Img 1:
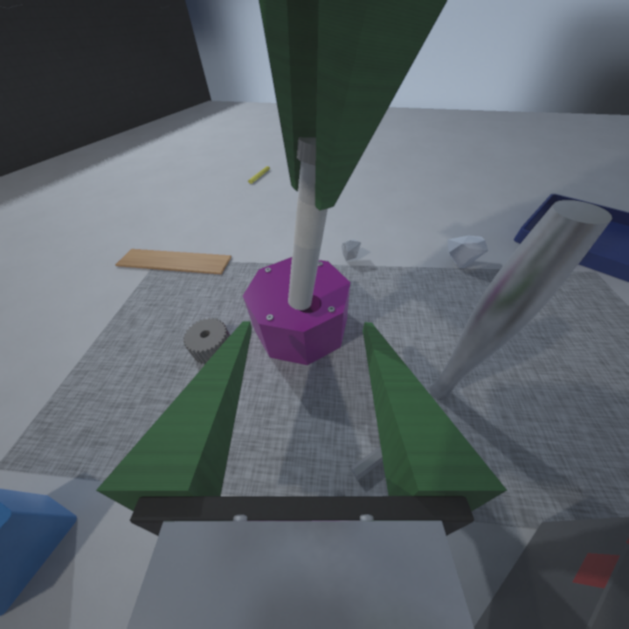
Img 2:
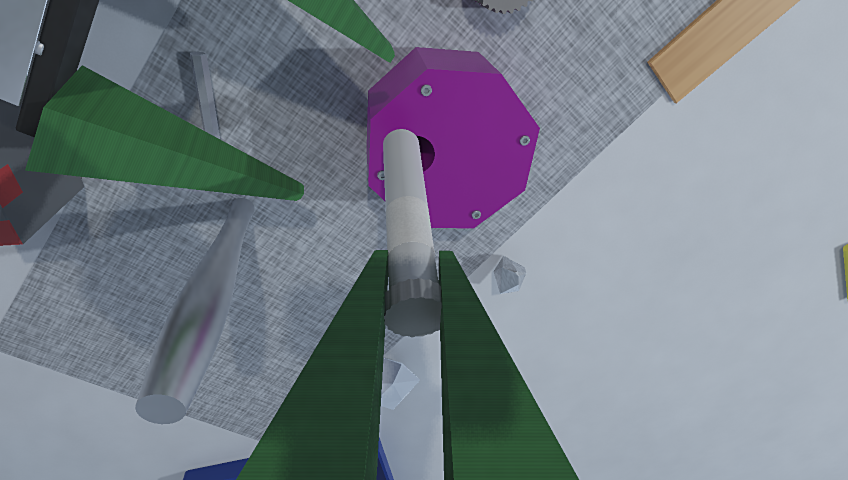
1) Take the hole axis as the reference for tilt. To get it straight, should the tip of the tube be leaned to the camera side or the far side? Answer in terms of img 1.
Lean it 4° to the far side.
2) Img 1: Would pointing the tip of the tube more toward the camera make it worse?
Yes
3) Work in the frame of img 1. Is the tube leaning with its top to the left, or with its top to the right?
Top to the right
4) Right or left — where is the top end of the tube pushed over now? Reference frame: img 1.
It is pushed over to the right.
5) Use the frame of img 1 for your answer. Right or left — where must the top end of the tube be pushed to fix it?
It must be pushed to the left.
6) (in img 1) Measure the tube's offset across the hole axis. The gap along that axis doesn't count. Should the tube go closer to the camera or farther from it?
Farther
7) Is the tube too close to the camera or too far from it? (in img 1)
Too close
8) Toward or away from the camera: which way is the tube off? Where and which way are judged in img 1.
Toward the camera
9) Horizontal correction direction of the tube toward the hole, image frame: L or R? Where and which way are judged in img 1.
R
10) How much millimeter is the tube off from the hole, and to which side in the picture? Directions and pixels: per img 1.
6.1 mm to the left
